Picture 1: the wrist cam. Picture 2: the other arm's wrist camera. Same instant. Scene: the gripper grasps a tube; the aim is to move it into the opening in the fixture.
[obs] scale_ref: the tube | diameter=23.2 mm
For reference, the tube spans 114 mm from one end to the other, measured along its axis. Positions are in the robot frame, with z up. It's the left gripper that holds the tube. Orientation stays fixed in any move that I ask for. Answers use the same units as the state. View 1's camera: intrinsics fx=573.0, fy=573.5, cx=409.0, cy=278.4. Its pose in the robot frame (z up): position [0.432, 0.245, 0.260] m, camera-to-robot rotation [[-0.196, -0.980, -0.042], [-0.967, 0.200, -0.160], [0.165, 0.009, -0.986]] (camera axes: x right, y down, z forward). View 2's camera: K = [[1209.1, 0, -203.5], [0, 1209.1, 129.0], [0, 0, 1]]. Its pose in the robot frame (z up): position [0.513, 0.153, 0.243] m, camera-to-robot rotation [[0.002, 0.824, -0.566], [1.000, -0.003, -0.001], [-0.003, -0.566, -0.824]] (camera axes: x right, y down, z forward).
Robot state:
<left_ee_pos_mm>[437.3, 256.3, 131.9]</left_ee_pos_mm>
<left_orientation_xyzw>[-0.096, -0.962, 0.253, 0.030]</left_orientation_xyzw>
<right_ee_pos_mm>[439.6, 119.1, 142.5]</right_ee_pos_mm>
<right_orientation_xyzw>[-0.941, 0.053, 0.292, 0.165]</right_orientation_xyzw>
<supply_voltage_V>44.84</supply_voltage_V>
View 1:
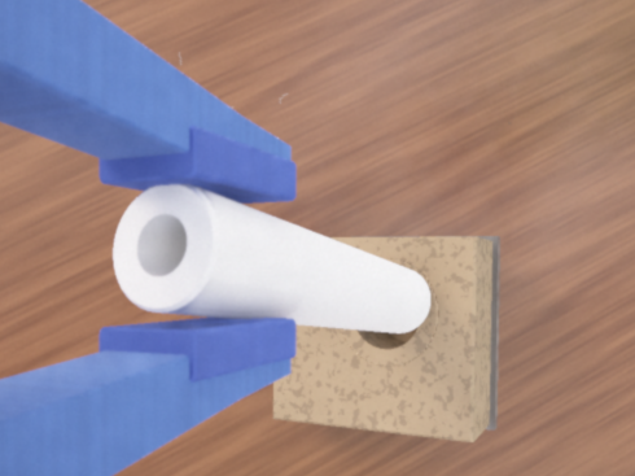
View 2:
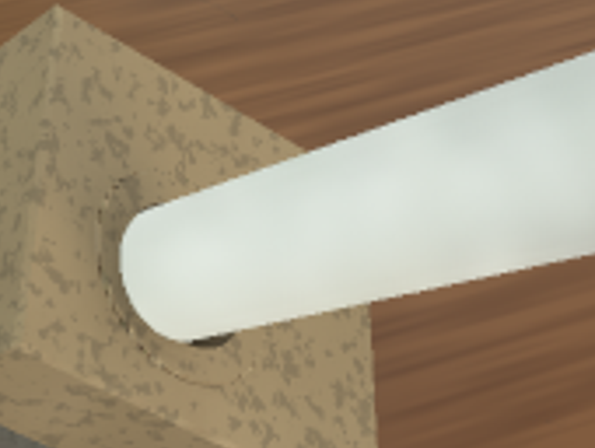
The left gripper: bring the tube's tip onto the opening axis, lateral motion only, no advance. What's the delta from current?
[-3.3, 7.0, -3.5]
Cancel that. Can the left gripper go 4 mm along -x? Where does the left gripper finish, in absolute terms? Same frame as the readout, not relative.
[433.3, 256.3, 131.9]
